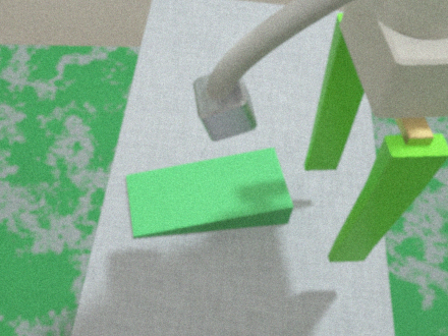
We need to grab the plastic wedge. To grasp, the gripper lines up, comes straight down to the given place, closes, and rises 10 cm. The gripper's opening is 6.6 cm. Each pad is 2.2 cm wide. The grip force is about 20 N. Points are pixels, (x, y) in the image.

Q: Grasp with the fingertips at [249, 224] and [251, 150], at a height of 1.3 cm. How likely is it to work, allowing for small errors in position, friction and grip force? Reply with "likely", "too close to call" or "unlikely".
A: too close to call
